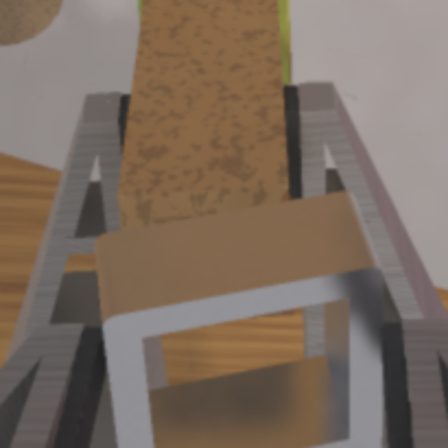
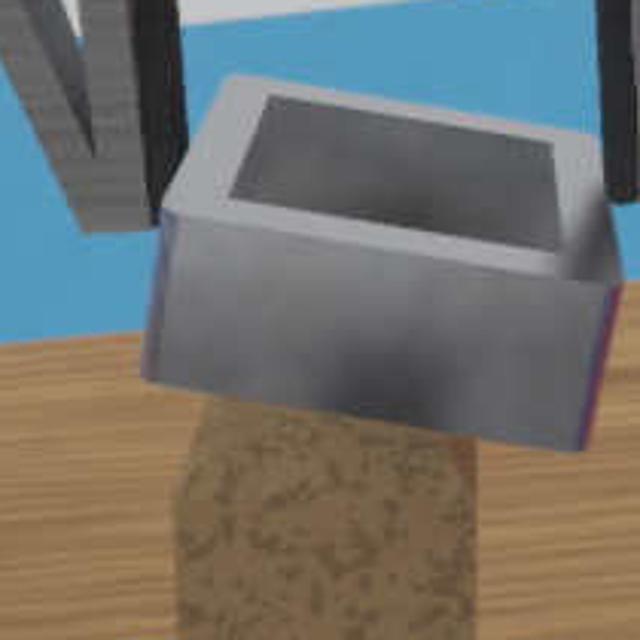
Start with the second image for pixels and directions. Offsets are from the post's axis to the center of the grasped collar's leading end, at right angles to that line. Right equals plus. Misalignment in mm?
3 mm
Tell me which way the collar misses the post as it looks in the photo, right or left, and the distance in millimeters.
Right, 3 millimeters
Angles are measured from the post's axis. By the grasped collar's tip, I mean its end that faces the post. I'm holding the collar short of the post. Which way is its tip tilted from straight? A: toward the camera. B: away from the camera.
B
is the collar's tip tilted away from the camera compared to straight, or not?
yes
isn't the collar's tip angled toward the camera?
no
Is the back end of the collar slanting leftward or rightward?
It slants rightward.
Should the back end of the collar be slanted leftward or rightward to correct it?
It should be slanted leftward.
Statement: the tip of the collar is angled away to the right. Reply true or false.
false
